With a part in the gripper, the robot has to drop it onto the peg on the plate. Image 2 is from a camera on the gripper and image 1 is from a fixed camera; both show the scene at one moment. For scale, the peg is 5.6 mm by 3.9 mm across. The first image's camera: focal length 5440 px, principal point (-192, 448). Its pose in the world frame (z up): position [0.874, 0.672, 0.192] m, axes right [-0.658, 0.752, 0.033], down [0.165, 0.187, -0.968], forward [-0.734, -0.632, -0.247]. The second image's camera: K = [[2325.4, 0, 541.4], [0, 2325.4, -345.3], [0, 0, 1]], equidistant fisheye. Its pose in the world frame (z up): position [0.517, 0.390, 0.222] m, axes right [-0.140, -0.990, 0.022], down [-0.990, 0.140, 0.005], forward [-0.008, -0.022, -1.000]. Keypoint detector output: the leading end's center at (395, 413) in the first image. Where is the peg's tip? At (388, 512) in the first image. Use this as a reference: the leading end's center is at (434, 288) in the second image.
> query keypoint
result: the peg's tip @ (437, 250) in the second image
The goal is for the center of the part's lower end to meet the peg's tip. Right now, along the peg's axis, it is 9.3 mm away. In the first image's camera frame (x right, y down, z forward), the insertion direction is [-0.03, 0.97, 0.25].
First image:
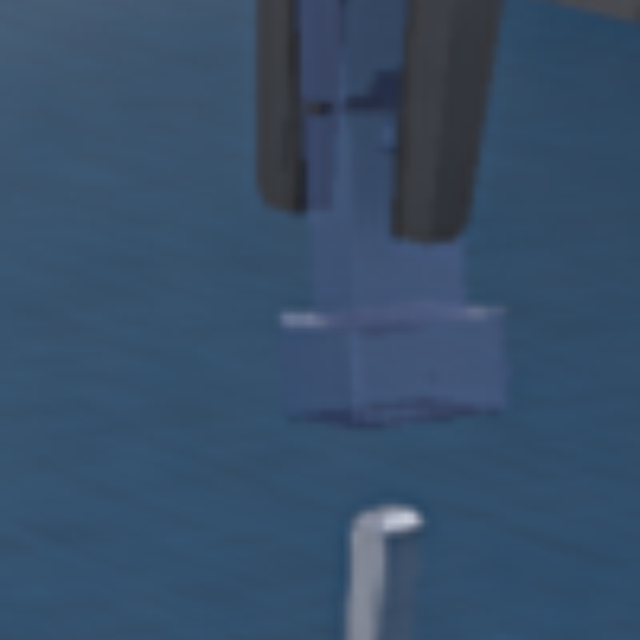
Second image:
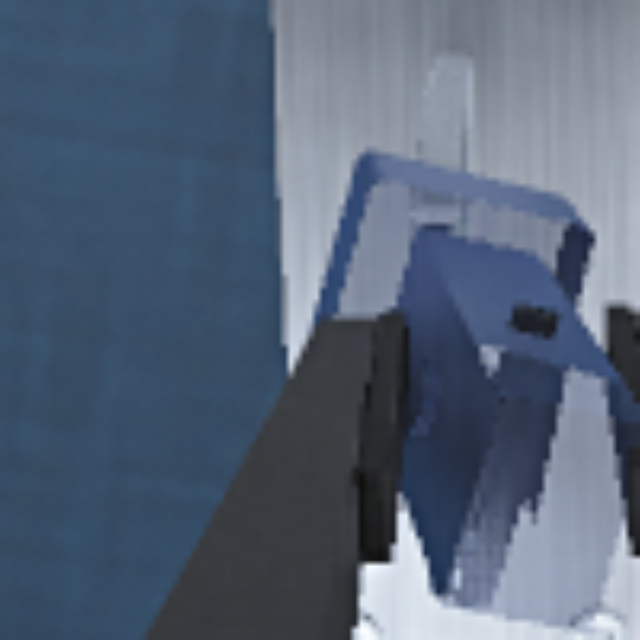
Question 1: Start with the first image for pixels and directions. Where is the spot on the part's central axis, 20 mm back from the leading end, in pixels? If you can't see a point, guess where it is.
(383, 194)
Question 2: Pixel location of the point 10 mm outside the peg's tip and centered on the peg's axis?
(394, 405)
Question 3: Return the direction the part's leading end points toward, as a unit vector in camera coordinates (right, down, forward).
[0.07, 0.99, 0.13]
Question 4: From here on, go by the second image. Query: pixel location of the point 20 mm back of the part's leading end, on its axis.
(480, 382)
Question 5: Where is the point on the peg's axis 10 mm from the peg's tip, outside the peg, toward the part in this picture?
(434, 289)
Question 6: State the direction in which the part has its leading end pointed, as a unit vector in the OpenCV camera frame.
[-0.17, 0.00, 0.98]
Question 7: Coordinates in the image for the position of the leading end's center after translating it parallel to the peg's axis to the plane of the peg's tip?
(437, 252)
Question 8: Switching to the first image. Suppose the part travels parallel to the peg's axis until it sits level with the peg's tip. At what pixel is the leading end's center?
(389, 511)
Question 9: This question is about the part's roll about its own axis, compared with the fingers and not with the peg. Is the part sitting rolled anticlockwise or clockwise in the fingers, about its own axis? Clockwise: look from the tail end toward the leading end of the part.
Clockwise
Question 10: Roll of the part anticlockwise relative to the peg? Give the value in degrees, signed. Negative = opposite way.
-17
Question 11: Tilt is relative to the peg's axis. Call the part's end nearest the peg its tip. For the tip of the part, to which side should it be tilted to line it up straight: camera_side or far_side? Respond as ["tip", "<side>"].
["tip", "far_side"]
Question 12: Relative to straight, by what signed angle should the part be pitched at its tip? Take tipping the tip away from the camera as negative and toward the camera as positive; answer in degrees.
-6°
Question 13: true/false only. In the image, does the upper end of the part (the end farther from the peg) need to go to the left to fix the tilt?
false
